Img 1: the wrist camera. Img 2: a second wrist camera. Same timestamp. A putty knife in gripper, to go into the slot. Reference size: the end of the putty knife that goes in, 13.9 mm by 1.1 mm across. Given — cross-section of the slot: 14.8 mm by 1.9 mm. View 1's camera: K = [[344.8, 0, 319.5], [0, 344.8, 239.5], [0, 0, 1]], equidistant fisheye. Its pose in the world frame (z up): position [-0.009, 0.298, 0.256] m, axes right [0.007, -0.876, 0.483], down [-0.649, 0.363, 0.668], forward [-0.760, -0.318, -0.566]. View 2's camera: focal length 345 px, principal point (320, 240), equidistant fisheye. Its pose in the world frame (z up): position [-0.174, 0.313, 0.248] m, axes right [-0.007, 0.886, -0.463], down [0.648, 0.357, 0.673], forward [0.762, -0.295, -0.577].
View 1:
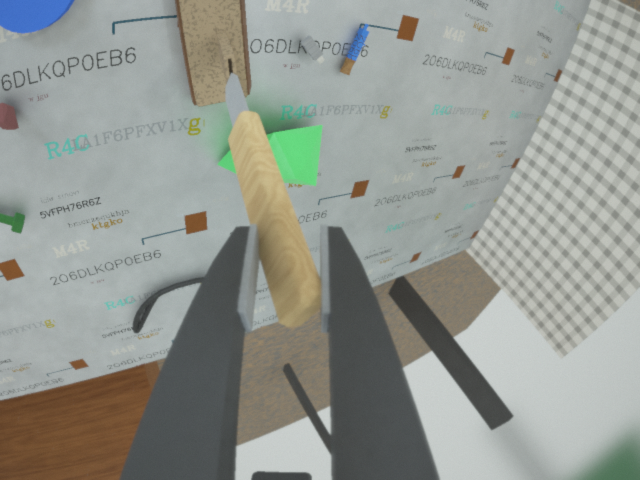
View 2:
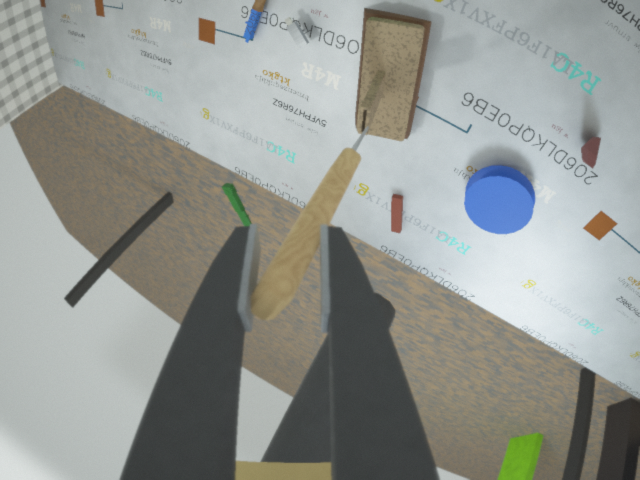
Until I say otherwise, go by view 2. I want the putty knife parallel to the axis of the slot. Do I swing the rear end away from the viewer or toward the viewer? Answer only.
away
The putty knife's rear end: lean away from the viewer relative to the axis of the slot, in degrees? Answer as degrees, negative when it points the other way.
-8
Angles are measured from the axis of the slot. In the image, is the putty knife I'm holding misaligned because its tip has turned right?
Yes
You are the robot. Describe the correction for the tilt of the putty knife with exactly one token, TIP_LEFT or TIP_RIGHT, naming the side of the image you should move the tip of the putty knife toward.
TIP_LEFT
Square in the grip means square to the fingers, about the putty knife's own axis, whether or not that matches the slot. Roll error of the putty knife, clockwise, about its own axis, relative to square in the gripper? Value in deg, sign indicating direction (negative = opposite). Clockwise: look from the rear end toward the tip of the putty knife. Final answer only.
29
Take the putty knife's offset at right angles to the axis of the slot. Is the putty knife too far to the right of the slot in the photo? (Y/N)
Y
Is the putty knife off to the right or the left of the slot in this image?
The right
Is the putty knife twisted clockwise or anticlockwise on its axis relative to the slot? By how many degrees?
clockwise, 26°
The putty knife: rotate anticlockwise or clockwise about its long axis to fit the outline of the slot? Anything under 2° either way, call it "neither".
anticlockwise
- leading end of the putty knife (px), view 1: (229, 79)
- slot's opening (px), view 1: (231, 71)
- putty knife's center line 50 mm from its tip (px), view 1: (247, 141)
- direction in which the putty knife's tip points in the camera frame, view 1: [-0.33, -0.81, 0.49]
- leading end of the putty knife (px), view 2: (363, 131)
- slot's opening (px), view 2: (363, 121)
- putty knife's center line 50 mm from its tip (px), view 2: (339, 173)
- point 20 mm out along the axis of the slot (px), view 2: (356, 139)
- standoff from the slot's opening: 11 mm
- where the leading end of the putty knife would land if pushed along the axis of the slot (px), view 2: (367, 122)
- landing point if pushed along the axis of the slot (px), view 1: (226, 72)
